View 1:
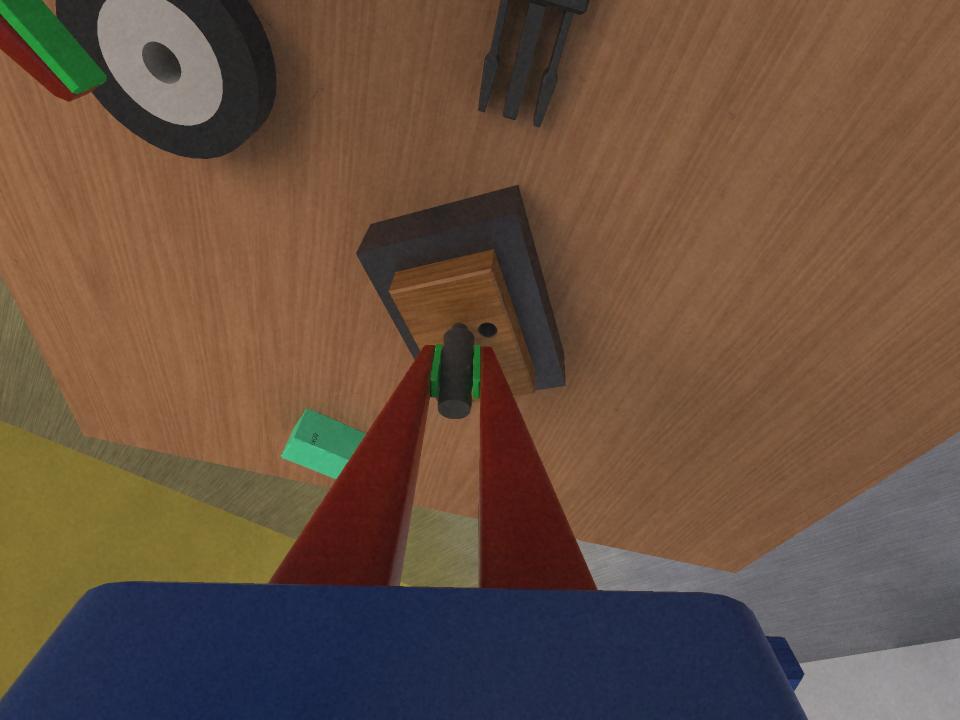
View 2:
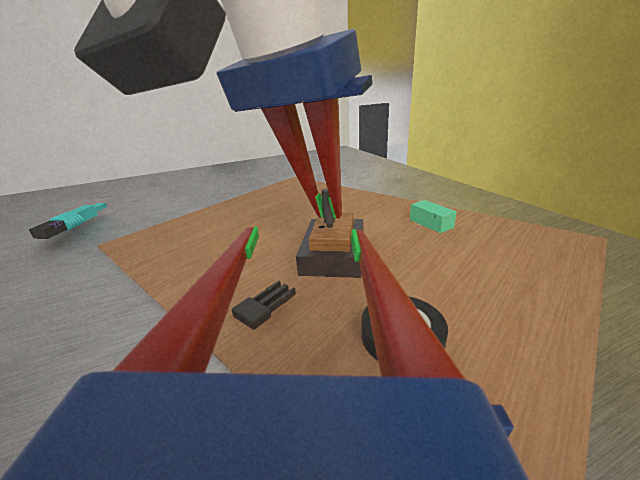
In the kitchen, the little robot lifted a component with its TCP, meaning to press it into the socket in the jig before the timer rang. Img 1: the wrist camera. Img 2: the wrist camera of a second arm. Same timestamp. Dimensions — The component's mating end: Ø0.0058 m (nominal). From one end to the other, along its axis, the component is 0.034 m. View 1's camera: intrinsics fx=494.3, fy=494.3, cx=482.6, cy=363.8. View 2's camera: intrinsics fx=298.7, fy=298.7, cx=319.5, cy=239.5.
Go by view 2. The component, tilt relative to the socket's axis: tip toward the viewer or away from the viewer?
Toward
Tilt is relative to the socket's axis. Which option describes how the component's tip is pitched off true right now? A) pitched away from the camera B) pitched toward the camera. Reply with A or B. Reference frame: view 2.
B
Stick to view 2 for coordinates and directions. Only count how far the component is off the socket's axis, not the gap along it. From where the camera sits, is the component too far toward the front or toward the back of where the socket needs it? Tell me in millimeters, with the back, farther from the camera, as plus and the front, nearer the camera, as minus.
-6.0 mm
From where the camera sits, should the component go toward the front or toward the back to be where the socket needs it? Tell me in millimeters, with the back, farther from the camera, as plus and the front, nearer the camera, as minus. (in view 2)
+6.0 mm
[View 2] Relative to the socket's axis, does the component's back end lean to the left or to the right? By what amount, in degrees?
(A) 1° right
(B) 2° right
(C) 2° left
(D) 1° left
C
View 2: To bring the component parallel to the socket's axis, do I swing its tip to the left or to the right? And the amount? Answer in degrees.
Left, 2°
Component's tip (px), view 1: (459, 328)
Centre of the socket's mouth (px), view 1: (487, 330)
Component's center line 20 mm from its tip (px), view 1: (456, 373)
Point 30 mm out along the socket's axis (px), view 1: (480, 393)
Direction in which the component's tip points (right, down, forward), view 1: [0.02, -0.75, 0.67]
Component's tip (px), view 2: (329, 226)
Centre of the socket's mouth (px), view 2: (321, 226)
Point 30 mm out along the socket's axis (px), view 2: (319, 196)
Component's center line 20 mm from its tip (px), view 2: (328, 205)
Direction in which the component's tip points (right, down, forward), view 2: [0.09, 0.92, 0.38]
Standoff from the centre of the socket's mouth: 2.5 mm
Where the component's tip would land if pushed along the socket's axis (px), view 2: (330, 229)
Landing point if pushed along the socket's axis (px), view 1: (460, 324)
